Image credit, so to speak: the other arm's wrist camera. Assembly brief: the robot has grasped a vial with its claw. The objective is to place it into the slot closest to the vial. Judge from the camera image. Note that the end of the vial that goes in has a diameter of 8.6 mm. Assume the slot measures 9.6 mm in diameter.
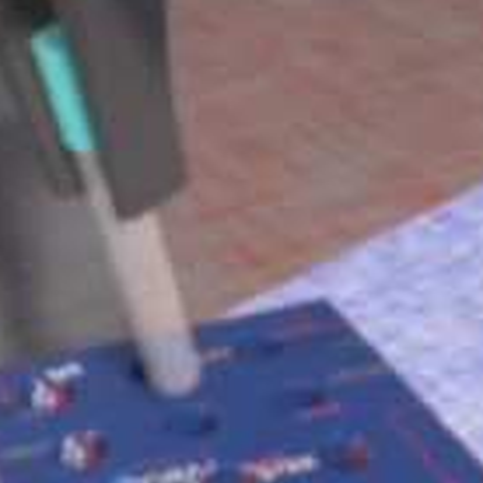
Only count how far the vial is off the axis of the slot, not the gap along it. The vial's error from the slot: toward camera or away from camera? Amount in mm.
Away from camera, 1.7 mm.
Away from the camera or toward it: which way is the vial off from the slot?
away
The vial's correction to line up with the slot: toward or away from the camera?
Toward
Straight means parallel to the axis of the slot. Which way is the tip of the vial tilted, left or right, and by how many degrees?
Right, 10 degrees
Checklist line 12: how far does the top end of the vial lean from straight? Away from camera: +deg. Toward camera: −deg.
-5°
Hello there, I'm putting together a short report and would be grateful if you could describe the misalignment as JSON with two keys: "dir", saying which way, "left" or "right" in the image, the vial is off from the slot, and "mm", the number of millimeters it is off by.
{"dir": "left", "mm": 1.2}
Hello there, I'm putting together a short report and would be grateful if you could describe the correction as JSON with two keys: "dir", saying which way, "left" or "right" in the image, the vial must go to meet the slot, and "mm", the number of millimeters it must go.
{"dir": "right", "mm": 1.2}
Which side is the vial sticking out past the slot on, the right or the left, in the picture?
left
